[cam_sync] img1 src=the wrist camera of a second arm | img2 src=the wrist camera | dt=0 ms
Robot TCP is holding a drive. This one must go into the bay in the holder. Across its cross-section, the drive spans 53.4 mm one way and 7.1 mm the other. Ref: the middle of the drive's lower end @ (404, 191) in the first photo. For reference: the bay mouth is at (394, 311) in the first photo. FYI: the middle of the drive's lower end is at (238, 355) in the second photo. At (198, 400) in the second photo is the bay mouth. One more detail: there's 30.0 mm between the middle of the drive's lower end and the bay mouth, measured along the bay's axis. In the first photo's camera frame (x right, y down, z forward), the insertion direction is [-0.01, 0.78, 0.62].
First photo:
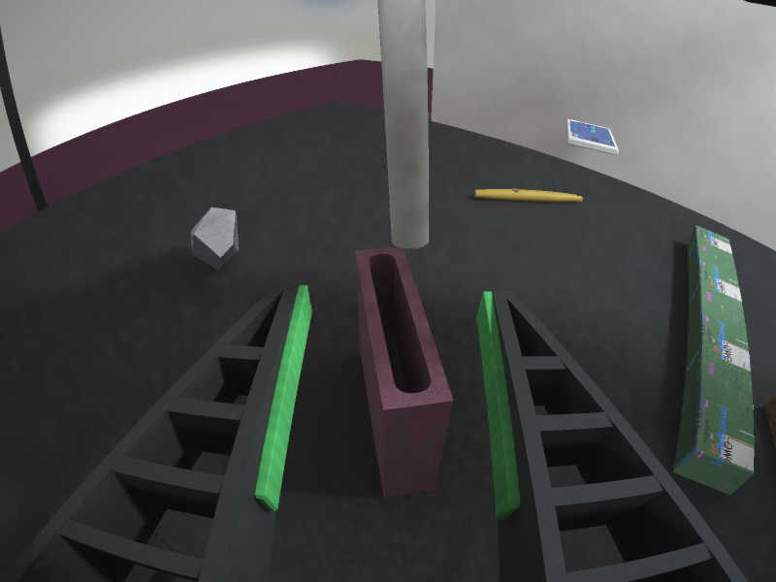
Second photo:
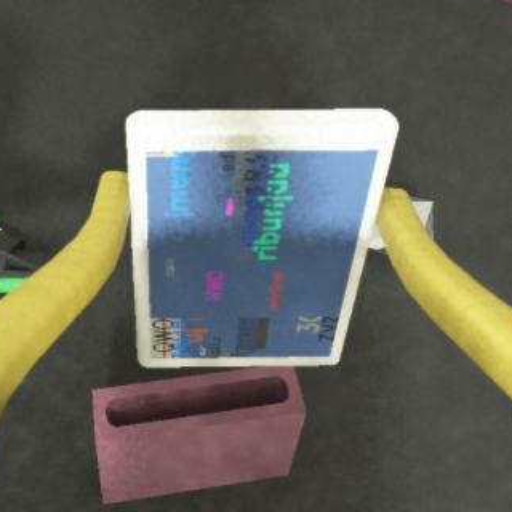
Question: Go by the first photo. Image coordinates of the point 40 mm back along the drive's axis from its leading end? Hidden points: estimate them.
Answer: (396, 22)

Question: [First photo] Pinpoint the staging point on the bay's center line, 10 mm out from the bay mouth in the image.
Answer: (395, 280)

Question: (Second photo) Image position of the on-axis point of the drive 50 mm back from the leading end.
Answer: (251, 231)

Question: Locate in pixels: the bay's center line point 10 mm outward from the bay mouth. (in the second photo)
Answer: (199, 384)

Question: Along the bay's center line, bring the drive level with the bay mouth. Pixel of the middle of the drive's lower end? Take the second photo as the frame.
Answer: (230, 407)

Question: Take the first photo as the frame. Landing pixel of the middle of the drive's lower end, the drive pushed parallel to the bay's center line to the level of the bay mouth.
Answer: (401, 289)

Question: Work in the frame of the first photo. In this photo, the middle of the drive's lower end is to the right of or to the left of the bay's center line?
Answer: Right

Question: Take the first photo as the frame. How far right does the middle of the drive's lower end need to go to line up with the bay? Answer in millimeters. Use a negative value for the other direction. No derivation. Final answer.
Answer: -2

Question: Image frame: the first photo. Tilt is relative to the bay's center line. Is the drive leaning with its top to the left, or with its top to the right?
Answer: Top to the left

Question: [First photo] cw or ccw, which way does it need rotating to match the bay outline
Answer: ccw

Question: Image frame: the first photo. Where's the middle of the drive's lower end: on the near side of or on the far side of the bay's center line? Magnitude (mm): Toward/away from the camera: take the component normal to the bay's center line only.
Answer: Far side, 9 mm

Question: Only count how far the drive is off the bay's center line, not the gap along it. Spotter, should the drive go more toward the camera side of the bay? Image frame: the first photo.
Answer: Yes

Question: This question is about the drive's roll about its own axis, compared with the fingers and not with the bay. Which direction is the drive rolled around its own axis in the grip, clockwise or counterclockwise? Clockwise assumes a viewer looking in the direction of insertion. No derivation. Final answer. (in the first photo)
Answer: Counterclockwise
